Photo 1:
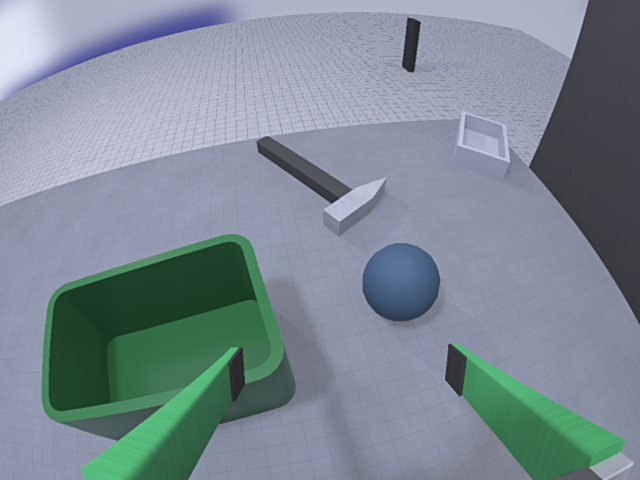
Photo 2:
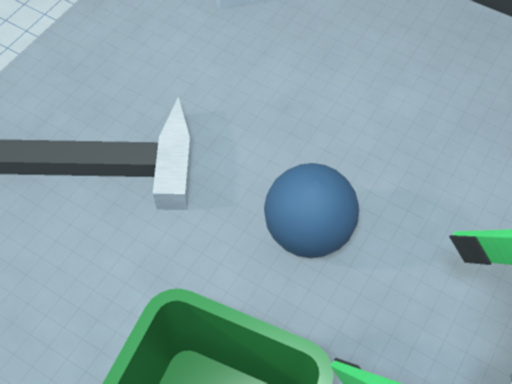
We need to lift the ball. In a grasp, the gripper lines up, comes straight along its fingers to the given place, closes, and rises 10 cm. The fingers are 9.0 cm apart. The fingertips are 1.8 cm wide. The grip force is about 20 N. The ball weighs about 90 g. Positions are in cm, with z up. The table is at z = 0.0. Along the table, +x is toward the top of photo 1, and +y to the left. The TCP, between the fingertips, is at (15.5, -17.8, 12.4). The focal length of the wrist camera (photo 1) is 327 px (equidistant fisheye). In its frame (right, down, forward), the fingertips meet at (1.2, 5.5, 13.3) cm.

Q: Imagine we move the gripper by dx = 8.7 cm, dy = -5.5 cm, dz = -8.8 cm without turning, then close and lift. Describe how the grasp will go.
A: It's held firmly, and lifts cleanly.
